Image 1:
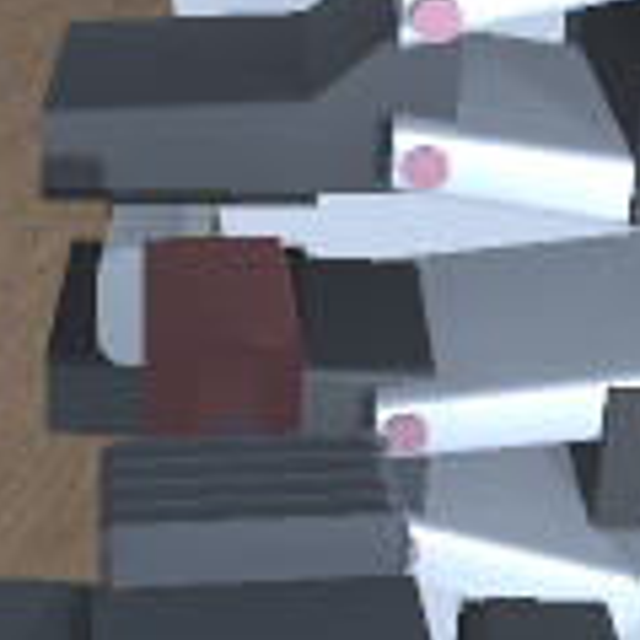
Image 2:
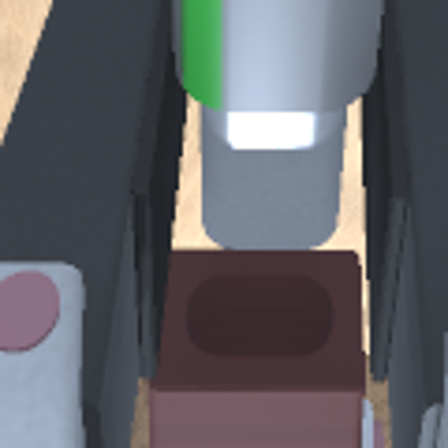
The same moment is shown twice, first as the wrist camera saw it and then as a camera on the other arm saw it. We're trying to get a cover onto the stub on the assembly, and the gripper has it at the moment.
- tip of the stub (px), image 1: [134, 308]
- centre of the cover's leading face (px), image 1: [211, 324]
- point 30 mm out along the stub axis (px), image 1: [90, 513]
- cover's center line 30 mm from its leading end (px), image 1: [232, 539]
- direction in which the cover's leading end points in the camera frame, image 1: [-0.12, -0.37, 0.92]
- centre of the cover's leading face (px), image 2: [260, 314]
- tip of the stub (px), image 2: [270, 211]
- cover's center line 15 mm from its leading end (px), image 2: [256, 420]
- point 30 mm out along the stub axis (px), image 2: [264, 376]
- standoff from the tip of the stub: 3.2 mm
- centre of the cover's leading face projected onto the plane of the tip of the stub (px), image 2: [260, 294]
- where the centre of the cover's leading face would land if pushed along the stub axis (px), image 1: [213, 306]

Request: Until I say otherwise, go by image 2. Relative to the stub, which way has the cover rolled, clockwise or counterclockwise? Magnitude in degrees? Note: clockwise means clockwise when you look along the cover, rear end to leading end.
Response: 0°

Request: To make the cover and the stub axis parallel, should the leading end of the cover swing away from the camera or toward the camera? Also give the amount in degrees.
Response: toward, 7°

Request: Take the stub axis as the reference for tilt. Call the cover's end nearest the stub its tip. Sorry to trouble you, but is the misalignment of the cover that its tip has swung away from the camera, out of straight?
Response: Yes

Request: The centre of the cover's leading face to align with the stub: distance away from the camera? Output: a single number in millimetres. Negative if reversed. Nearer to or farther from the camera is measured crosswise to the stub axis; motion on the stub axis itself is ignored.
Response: 7.4

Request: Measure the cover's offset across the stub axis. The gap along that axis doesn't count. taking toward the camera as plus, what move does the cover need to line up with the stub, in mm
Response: -7.4 mm

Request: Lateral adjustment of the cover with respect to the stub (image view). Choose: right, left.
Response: Right

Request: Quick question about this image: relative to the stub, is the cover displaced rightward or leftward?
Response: It's displaced leftward.
